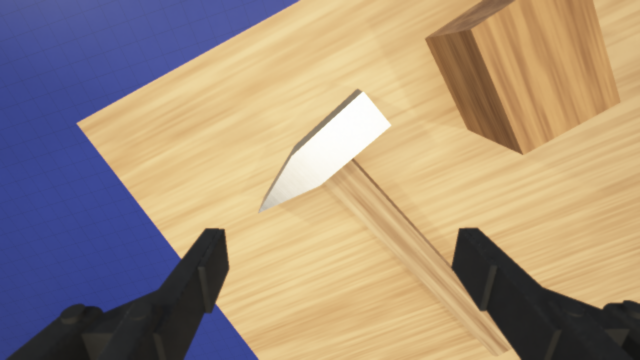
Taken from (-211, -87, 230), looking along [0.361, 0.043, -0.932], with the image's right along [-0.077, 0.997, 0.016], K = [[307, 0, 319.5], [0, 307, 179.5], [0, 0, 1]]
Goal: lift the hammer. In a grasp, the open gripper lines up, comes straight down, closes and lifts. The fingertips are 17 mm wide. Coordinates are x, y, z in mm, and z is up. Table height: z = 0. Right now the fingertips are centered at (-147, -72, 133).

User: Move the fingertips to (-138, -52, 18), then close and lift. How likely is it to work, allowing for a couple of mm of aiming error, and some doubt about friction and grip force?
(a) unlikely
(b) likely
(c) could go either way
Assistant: a

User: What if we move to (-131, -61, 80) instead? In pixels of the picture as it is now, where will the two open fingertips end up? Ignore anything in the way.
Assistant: (274, 220) and (426, 219)

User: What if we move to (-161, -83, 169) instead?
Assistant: (142, 283) and (488, 281)
